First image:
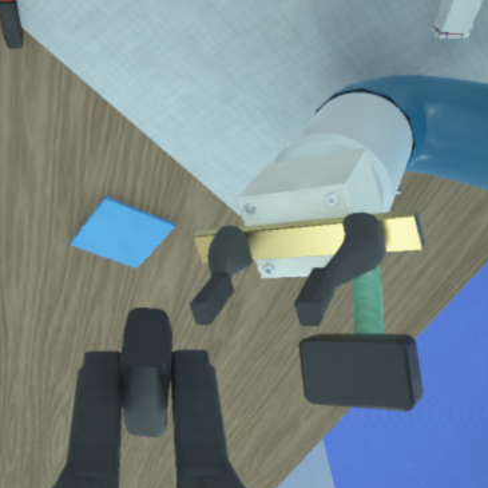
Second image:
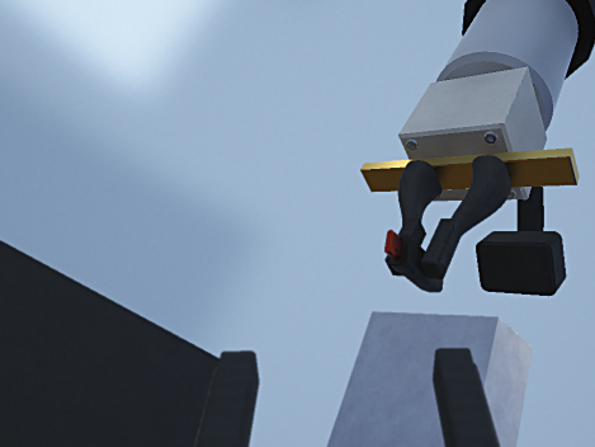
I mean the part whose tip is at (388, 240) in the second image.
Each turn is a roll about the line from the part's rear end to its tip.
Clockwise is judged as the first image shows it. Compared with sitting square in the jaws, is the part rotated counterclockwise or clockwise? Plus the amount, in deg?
6 degrees clockwise

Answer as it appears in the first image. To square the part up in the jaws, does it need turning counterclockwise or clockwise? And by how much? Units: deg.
6 degrees counterclockwise

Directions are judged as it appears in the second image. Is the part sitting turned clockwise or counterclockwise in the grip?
counterclockwise
